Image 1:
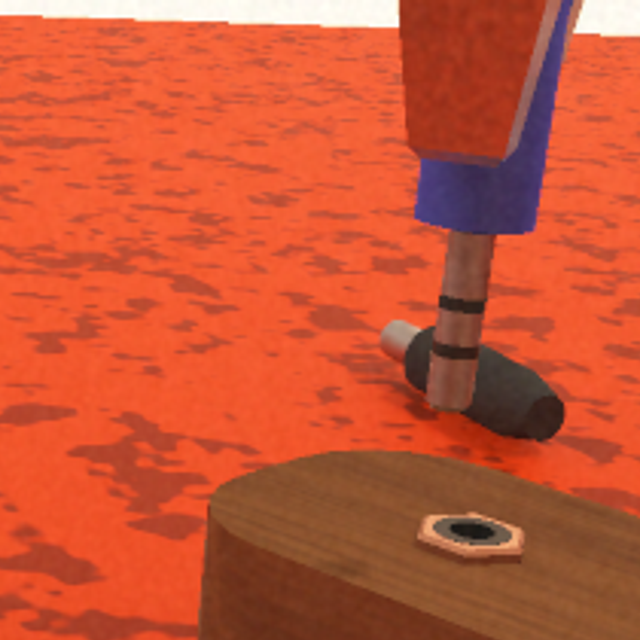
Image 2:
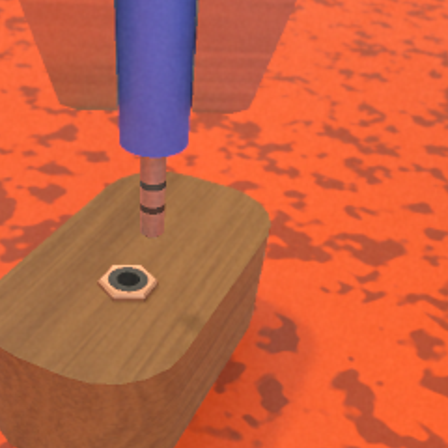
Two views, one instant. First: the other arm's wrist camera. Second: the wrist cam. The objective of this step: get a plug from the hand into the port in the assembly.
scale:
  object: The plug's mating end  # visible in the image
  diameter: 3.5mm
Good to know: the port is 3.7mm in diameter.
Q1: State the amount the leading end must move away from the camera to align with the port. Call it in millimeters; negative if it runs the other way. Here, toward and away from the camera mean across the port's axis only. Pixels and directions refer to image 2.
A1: 3.0
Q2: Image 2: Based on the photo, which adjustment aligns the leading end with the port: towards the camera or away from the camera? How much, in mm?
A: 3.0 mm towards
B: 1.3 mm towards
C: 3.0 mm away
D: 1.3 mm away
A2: C
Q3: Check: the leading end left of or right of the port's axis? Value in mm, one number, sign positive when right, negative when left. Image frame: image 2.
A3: 3.2
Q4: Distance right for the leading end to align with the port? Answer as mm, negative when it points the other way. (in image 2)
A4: -3.2
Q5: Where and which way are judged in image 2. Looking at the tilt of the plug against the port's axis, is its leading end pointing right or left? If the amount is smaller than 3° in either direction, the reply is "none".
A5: none
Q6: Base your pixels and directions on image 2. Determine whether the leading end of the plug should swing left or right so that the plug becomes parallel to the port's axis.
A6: Left
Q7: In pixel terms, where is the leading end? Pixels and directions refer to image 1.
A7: (447, 408)
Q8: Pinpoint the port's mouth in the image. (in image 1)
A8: (472, 531)
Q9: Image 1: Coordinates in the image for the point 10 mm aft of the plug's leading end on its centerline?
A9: (466, 277)
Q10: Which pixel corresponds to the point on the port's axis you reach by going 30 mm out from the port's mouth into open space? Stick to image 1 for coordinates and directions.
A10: (531, 146)
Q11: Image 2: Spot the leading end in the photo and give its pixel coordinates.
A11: (152, 233)
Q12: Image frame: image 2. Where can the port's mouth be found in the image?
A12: (128, 279)
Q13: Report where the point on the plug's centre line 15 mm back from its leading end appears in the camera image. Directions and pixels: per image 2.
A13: (153, 133)
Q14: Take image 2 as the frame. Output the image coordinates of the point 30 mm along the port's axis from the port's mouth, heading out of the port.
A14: (135, 88)
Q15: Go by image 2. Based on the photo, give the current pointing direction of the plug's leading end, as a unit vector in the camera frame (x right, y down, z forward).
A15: [-0.02, 0.72, 0.69]
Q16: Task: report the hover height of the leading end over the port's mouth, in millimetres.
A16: 10.6
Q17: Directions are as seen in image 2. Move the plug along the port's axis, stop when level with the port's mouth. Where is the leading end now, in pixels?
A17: (148, 291)
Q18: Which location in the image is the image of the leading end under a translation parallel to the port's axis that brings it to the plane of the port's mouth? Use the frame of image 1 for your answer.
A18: (428, 537)
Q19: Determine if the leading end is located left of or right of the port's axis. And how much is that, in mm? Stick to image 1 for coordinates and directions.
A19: 3.3 mm left
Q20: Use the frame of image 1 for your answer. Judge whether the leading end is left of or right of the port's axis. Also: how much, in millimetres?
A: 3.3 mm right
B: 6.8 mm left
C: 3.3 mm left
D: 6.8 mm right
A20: C
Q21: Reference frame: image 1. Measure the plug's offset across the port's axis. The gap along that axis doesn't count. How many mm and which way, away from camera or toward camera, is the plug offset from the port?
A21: 2.8 mm toward the camera.
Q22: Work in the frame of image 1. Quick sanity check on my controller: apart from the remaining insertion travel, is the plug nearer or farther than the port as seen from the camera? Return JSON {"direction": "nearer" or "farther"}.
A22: {"direction": "nearer"}
